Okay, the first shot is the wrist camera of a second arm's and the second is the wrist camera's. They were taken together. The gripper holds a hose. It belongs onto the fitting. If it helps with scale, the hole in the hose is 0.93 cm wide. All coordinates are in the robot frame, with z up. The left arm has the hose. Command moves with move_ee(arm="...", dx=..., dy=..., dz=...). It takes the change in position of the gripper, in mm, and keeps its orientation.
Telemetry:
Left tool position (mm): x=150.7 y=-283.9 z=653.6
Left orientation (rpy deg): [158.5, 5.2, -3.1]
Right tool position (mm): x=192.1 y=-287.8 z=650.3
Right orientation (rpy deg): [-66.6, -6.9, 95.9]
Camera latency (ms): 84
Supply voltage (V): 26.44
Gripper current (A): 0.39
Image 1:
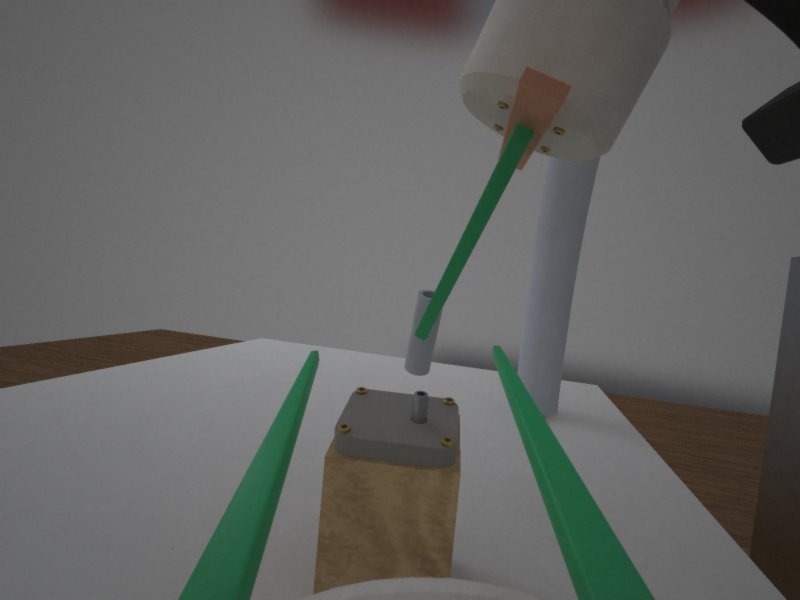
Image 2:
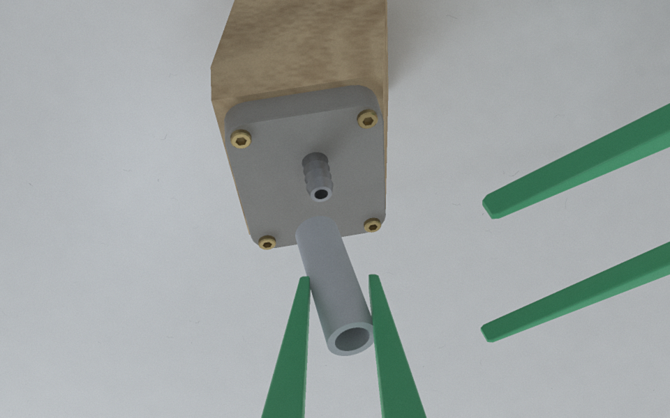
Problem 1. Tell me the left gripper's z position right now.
653.6 mm
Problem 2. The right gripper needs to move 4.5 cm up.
move_ee(arm="right", dx=0.0, dy=0.0, dz=45.0)
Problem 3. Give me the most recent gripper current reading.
0.39 A
